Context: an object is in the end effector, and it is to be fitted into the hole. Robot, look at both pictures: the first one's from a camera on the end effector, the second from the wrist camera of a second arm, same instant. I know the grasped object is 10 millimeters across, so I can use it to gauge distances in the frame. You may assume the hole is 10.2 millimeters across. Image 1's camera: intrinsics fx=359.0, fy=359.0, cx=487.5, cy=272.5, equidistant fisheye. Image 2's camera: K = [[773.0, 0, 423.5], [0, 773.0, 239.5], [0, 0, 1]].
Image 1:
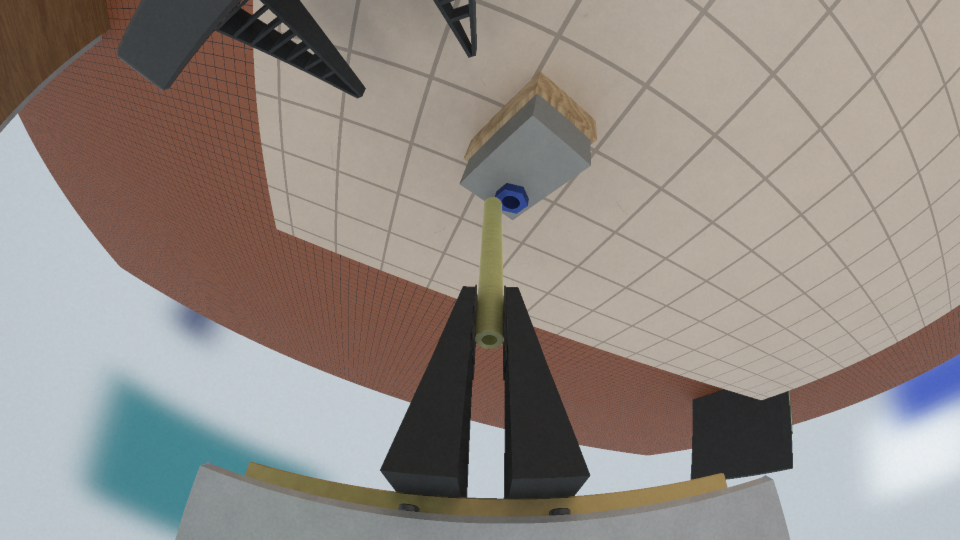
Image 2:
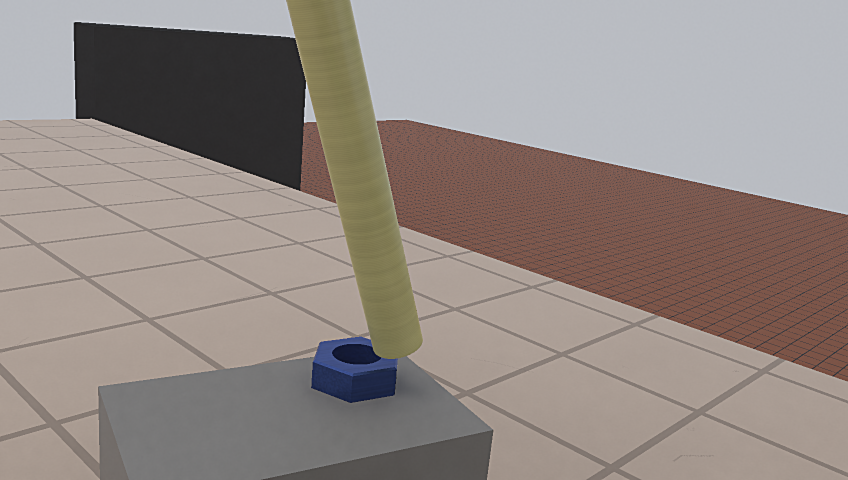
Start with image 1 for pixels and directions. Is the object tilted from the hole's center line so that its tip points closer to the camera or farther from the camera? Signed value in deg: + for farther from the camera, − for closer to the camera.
18
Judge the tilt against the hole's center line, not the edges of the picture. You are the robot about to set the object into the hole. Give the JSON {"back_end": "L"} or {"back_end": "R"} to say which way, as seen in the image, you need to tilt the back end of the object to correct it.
{"back_end": "L"}
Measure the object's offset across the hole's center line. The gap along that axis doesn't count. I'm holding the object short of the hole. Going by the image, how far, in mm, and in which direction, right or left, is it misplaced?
10 mm, left
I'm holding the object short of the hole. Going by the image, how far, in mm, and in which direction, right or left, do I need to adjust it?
10 mm, right
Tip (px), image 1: (492, 204)
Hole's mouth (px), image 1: (510, 202)
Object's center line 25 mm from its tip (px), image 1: (492, 228)
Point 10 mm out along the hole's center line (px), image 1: (508, 215)
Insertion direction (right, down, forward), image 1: [0.20, -0.81, 0.55]
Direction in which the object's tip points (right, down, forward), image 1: [0.02, -0.63, 0.78]
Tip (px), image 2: (398, 343)
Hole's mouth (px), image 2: (357, 353)
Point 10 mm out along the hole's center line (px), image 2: (360, 308)
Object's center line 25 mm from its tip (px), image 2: (372, 231)
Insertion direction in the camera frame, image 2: [-0.09, 0.96, 0.27]
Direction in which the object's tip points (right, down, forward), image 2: [0.17, 0.88, 0.45]
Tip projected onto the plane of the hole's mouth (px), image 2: (395, 367)
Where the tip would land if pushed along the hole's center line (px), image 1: (494, 198)
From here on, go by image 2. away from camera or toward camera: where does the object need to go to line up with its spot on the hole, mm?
away from camera, 5 mm
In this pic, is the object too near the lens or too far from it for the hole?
Too near
